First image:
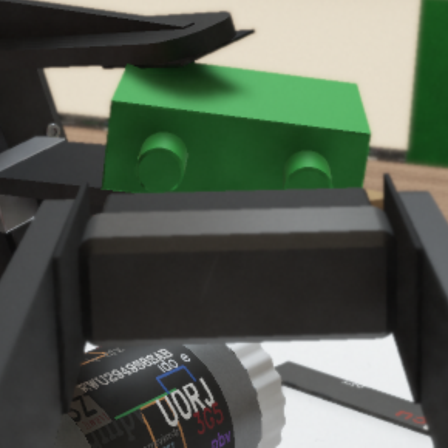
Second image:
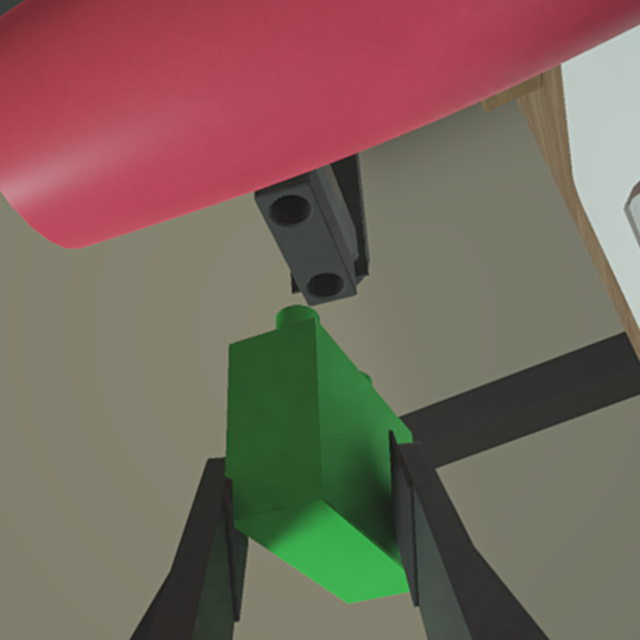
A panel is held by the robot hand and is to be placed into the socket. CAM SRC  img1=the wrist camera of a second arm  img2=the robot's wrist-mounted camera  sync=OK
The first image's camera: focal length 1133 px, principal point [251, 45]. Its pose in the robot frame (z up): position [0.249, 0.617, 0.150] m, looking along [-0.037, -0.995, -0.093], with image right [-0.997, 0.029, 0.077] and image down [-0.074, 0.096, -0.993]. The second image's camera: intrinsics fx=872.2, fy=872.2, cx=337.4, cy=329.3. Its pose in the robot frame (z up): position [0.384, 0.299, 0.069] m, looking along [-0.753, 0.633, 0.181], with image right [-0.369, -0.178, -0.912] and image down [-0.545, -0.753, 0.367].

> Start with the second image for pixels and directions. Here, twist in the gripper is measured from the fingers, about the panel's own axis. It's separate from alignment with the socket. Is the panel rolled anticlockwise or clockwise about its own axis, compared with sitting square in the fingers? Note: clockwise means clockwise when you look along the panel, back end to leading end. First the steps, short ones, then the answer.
Across its leading end, its midline runs from [308, 355] to [344, 344]
Square in the fingers, that would run from [305, 350] to [346, 348]
So it's rolled about 24° anticlockwise
Final answer: Anticlockwise
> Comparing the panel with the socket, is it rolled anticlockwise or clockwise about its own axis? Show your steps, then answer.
Across its leading end, its midline runs from [308, 355] to [344, 344]
Matched to the socket, that would run from [306, 353] to [345, 345]
So it's rolled about 9° anticlockwise
Final answer: Anticlockwise
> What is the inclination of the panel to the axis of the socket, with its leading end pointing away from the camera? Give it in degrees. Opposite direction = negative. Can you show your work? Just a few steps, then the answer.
If it were straight, the panel would be seen about 54° from end-on
It's seen about 56° from end-on
Its back end leans 56 - 54 = 2° further from the camera, so its leading end points nearer to the camera
Final answer: -2
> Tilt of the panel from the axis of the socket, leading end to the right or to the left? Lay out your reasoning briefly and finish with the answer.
Leading end at [326, 349]
30 mm back along its center line: [332, 478]
If it were straight, that would be at [337, 475]
The difference has a component of 4.8 px to the left
At about 5.2 px/mm, that's 4.8 / 5.2 = 0.9 mm
Its back end leans asin(0.9 / 30) = 2° that way, so its leading end points to the right
Final answer: Right
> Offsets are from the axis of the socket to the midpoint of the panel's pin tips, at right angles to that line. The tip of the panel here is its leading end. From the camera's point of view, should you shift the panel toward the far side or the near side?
The far side
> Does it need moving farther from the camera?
Yes.
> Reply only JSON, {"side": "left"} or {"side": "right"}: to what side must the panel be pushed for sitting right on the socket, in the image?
{"side": "left"}
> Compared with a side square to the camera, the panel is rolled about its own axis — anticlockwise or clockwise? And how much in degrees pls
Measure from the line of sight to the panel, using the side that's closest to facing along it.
Anticlockwise, 23°
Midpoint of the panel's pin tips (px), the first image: [234, 181]
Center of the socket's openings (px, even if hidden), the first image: [237, 229]
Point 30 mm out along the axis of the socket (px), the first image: [236, 170]
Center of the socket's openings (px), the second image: [309, 250]
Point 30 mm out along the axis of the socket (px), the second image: [317, 354]
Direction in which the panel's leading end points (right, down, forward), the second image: [-0.05, -0.82, 0.58]
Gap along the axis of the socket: 29.7 mm
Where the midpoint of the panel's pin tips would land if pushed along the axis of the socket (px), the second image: [317, 247]
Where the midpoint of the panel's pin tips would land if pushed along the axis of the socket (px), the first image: [235, 242]
